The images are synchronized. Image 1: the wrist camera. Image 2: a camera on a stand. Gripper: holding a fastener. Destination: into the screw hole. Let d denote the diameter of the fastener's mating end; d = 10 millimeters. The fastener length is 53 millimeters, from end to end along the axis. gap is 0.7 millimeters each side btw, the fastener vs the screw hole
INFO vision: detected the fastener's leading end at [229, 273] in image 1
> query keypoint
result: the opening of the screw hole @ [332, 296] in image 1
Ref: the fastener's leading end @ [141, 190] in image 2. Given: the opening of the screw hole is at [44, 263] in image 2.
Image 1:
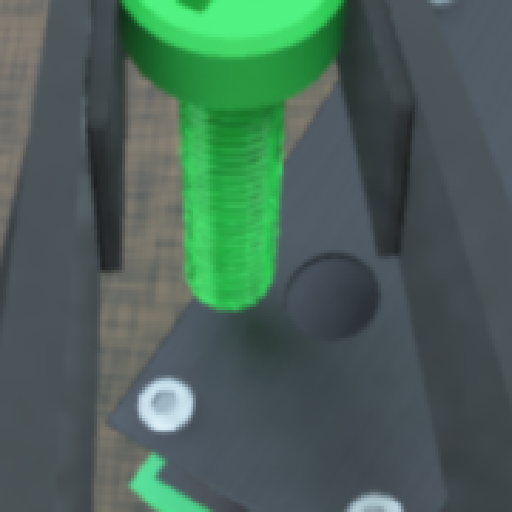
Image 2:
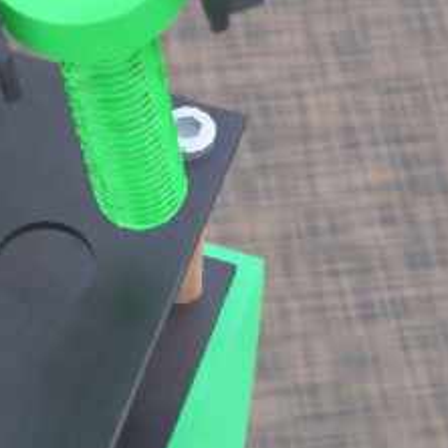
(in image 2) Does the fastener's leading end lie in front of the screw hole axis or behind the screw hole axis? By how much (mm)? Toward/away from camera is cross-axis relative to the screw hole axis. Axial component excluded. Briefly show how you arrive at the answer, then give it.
Image 2: tip at [141, 190], screw hole at [44, 263]
Image 1: tip at [229, 273], screw hole at [332, 296]
Let g be the gap along the axis, d the offset away from image 2's camera, and s the offset to the right in image 2
s ≈ 10.7 mm
In image 2 it looks 7.3 mm out along the axis: 0.55 g + 0.83 d - 0.03 s = 7.3
In image 1 it looks 4.8 mm out along the axis: 0.35 g - 0.88 d + 0.32 s = 4.8
Solving: g = 10.1 mm, d = 2.5 mm
Final answer: behind, 2.5 mm
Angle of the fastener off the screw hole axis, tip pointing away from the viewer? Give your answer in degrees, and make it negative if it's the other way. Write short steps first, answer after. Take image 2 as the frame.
Tip at [141, 190]
30 mm back along its center line: [108, 53]
If it were straight, that would be at [143, 14]
The difference has a component of 34.5 px toward the viewer
At about 8.07 px/mm, that's 34.5 / 8.07 = 4.3 mm
Its rear end leans asin(4.3 / 30) = 8° that way, so its tip points away from the viewer
Final answer: 8
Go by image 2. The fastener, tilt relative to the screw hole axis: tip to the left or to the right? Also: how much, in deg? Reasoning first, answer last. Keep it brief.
Tip at [141, 190]
30 mm back along its center line: [108, 53]
If it were straight, that would be at [143, 14]
The difference has a component of 35.3 px to the left
At about 10.27 px/mm, that's 35.3 / 10.27 = 3.4 mm
Its rear end leans asin(3.4 / 30) = 7° that way, so its tip points to the right
Final answer: right, 7°
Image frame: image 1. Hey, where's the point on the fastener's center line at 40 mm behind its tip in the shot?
[232, 56]
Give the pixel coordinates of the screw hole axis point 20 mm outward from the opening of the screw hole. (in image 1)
[320, 231]
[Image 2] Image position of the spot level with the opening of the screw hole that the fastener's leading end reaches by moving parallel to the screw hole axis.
[141, 242]
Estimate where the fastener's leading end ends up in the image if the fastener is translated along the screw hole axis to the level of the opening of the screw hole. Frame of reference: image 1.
[241, 303]
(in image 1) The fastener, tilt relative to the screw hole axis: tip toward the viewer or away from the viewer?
toward
